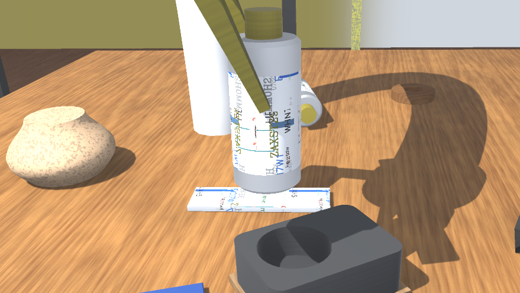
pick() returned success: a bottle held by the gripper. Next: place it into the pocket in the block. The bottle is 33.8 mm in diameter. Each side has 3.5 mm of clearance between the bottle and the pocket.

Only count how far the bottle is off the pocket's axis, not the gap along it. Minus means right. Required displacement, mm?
-13 mm

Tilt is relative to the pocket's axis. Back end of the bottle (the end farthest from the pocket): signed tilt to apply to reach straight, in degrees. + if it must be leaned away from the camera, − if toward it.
-2°

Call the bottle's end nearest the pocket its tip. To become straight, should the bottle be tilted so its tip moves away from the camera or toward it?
It should be tilted so its tip moves away from the camera.

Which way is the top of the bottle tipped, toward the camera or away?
away
